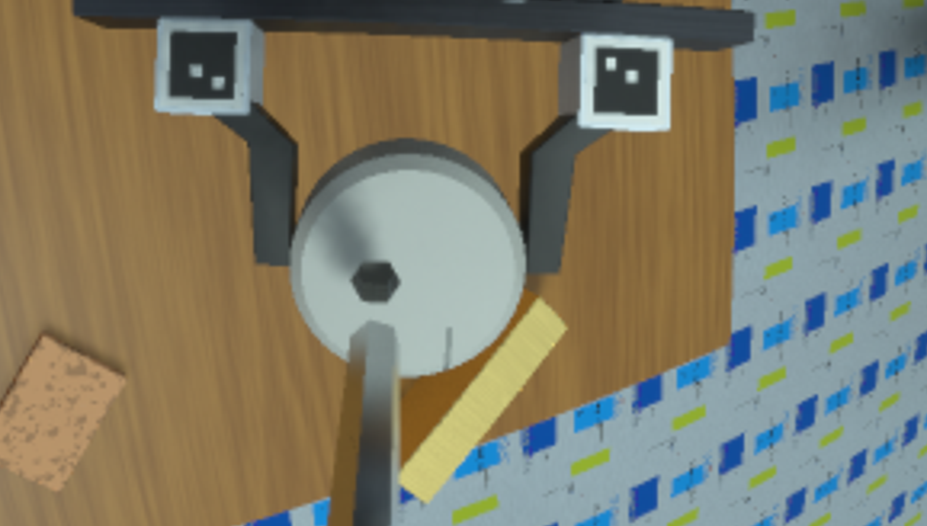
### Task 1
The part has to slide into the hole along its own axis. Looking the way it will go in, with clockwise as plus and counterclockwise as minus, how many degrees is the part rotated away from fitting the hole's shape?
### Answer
+15°
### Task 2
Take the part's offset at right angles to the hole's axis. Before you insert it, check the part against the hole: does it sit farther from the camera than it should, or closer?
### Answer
Farther
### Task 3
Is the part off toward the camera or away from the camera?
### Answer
away from the camera
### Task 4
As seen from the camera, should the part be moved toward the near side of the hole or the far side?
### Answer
near
